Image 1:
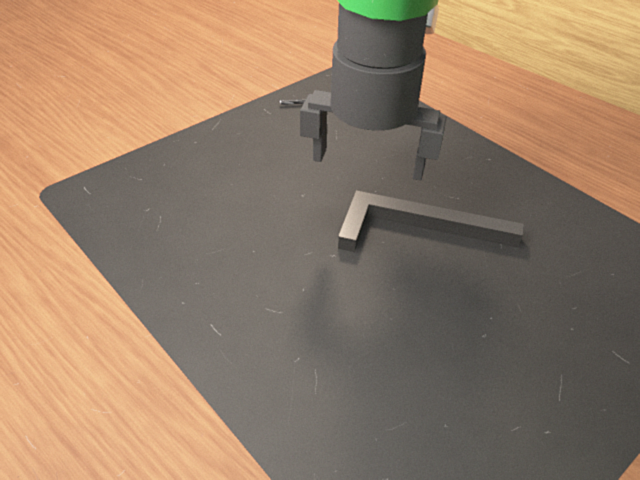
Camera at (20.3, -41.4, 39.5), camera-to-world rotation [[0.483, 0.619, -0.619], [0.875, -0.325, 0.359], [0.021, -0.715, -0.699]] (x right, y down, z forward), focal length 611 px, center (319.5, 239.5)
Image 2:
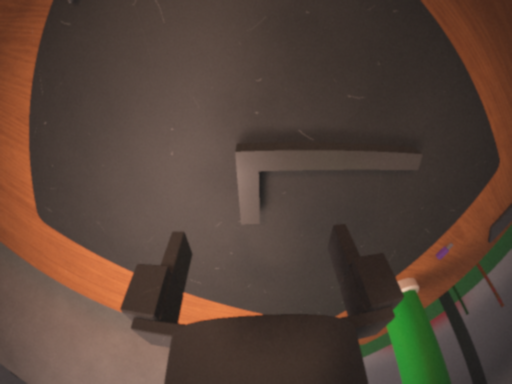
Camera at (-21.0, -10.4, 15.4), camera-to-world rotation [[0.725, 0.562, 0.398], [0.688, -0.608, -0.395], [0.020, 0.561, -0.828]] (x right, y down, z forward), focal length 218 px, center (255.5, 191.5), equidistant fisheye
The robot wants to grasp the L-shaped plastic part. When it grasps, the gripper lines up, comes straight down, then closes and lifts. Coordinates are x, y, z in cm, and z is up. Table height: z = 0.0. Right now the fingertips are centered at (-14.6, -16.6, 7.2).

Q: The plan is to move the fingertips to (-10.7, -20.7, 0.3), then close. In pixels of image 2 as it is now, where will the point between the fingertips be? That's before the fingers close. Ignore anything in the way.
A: (256, 228)

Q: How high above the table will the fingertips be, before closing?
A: 0.3 cm

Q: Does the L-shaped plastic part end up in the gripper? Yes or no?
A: No

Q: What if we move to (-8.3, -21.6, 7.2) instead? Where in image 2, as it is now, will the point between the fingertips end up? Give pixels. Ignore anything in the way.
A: (271, 304)

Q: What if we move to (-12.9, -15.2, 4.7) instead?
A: (290, 214)

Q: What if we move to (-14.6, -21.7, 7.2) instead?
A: (207, 278)

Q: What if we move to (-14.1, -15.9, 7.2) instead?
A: (275, 239)
